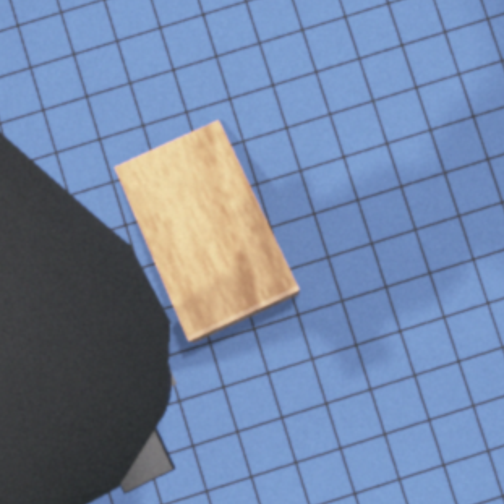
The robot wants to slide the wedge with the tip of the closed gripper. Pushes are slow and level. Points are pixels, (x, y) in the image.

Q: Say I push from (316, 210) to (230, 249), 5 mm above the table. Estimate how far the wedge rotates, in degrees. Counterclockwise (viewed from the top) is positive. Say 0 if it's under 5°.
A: 0

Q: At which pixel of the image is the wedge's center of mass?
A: (216, 252)

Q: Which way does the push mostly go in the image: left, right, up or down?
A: left
